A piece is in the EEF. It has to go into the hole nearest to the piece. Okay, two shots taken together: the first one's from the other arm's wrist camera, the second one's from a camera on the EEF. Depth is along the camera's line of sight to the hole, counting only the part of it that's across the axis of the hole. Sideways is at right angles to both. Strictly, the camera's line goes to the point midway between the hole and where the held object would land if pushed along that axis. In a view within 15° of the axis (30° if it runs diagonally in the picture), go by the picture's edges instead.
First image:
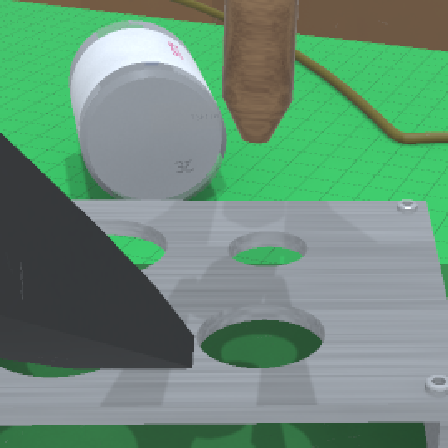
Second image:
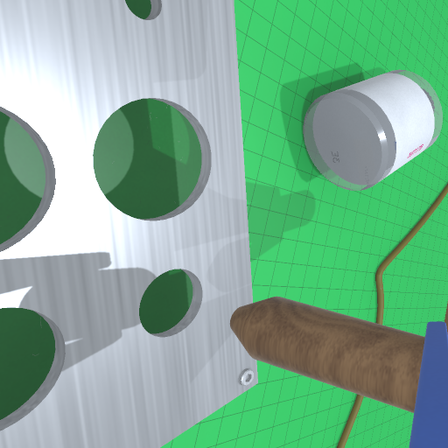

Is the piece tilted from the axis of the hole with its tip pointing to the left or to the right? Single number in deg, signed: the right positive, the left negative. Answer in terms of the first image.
-5
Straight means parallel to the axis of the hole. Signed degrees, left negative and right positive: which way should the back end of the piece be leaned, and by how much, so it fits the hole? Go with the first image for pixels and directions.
-5°
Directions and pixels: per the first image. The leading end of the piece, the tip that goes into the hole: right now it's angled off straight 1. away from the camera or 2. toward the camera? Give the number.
2
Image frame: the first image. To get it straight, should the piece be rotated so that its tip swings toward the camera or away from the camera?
Away from the camera
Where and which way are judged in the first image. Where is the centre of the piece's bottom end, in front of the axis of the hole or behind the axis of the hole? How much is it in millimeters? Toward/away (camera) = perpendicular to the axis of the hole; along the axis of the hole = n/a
in front, 1 mm
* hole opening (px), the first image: [267, 248]
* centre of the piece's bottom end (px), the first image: [255, 139]
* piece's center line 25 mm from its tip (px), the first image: [260, 25]
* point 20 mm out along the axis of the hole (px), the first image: [265, 170]
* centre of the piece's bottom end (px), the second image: [239, 318]
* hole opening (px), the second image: [172, 302]
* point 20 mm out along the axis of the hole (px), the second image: [222, 316]
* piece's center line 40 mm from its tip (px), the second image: [376, 360]
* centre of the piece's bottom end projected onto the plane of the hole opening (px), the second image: [167, 298]
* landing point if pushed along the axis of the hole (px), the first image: [259, 251]
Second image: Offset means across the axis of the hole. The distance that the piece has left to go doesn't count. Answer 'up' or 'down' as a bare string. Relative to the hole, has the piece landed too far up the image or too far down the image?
up
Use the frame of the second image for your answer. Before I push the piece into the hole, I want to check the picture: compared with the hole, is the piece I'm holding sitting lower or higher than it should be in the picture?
higher
